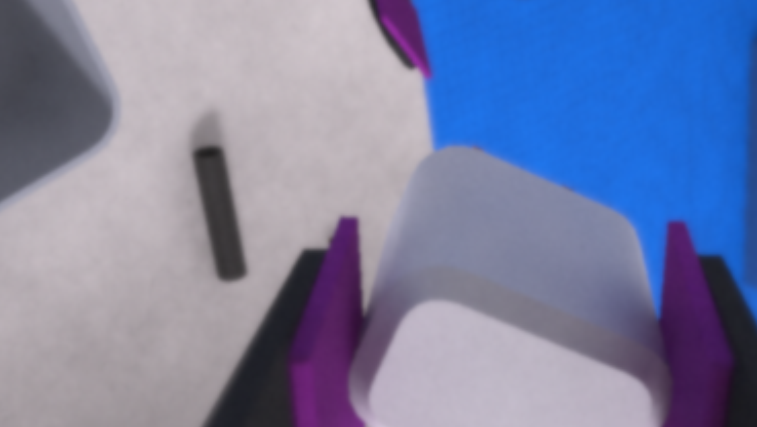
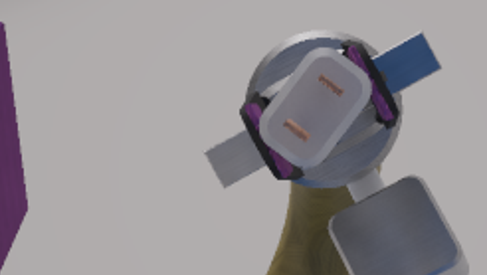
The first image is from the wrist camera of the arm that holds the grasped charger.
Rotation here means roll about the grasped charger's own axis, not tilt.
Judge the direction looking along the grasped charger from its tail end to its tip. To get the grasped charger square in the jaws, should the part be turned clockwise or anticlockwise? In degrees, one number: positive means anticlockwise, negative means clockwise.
+24
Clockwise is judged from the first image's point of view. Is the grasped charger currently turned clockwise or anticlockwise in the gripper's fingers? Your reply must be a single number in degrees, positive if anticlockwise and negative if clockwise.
-24
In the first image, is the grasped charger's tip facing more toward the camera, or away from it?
Away
